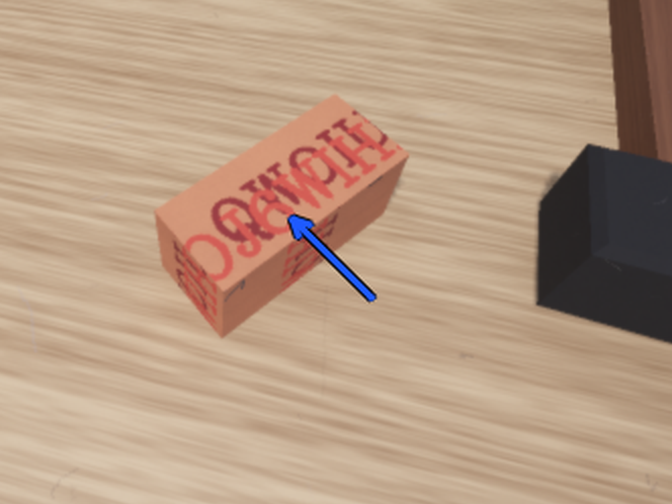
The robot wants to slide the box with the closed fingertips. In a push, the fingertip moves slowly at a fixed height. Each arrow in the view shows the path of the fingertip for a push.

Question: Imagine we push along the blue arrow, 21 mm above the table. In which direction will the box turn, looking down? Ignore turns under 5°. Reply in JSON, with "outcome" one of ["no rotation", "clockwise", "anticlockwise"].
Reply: {"outcome": "no rotation"}
